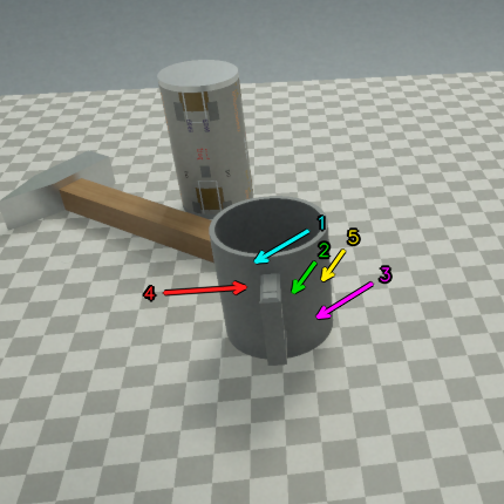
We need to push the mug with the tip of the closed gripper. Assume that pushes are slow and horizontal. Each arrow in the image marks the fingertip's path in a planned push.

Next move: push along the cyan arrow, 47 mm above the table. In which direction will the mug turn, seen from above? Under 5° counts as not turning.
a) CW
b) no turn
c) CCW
c
